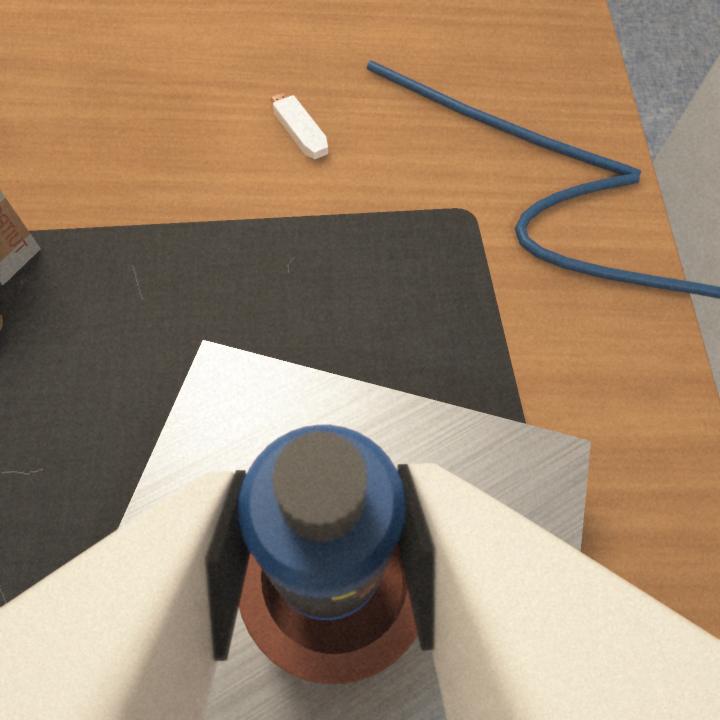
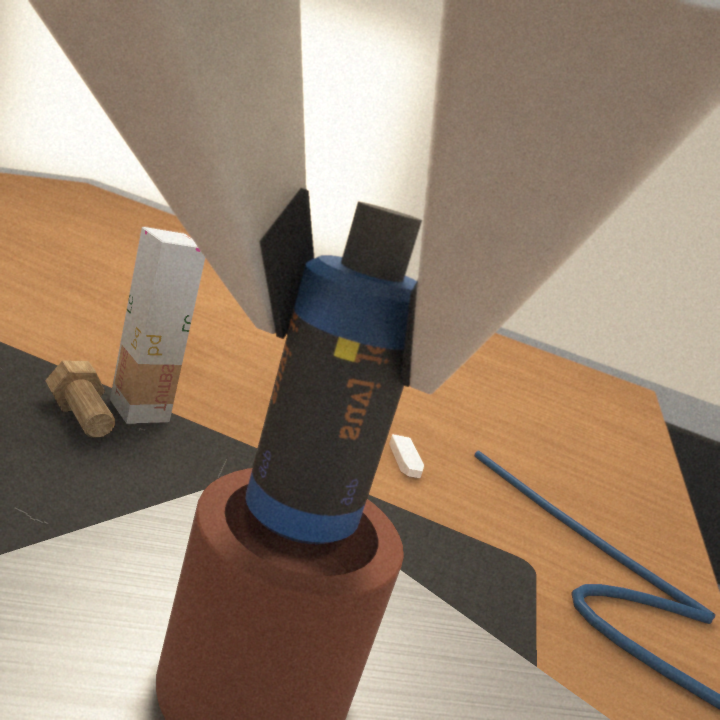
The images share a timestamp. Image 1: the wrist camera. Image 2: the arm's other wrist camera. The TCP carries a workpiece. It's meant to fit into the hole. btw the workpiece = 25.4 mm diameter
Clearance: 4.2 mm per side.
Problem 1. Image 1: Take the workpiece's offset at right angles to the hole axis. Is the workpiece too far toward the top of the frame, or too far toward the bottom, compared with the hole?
Too far toward the top
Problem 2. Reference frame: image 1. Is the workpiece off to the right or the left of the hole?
It's off to the left.
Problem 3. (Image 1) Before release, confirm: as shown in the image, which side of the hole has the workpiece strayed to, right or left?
Left
